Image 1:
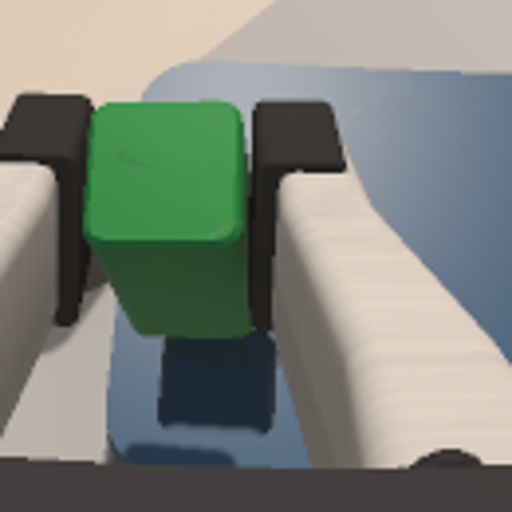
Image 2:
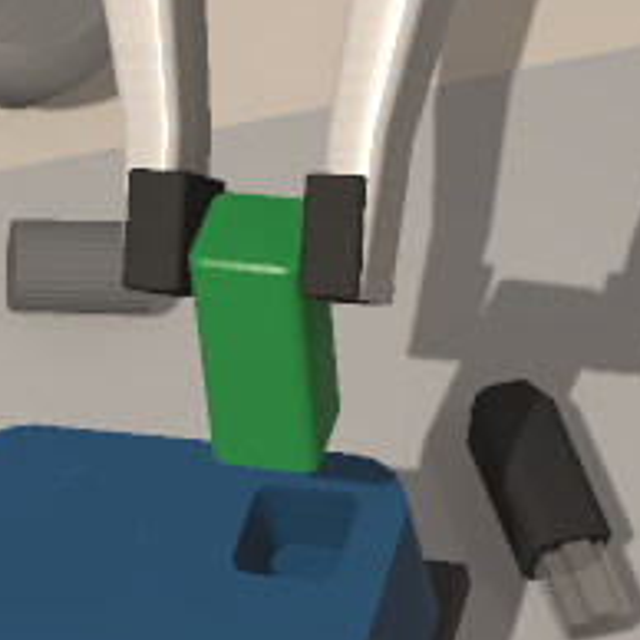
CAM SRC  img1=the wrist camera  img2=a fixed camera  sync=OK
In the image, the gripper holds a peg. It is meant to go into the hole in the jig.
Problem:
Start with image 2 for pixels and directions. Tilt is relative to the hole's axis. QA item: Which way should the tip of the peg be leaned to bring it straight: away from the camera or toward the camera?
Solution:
The tip should be leaned 6° away from the camera.
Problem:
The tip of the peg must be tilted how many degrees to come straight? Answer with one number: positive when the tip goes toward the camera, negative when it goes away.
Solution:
-6°
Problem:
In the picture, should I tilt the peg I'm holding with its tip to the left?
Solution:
No
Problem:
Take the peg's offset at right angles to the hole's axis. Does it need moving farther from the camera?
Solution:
Yes.
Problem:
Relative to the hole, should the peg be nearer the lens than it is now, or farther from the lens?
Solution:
Farther
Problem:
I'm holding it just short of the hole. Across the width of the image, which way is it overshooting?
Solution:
To the right.
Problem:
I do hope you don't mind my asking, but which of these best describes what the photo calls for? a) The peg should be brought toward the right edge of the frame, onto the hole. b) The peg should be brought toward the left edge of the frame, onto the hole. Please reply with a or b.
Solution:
b
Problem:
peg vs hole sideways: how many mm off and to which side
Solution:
2.0 mm, right
